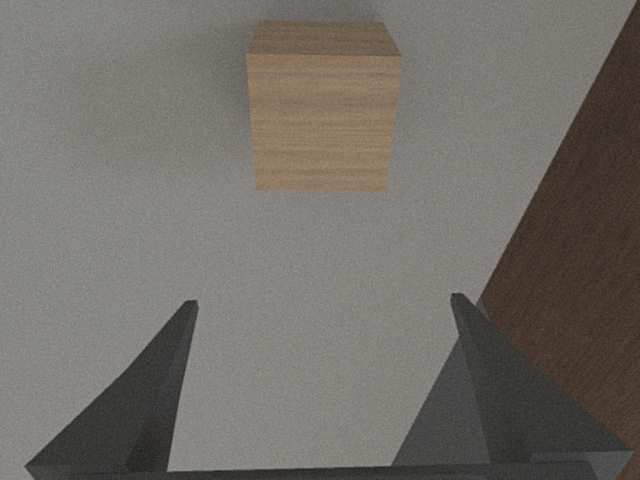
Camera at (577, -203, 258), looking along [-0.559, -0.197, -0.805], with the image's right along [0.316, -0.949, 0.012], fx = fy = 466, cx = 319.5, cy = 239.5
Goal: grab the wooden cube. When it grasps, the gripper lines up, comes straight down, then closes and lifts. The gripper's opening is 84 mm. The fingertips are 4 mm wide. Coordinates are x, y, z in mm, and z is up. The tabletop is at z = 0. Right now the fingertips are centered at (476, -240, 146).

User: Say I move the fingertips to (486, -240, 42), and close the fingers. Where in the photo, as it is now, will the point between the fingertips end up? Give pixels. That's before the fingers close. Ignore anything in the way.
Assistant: (326, 140)

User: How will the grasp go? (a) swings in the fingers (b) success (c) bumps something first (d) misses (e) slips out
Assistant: b
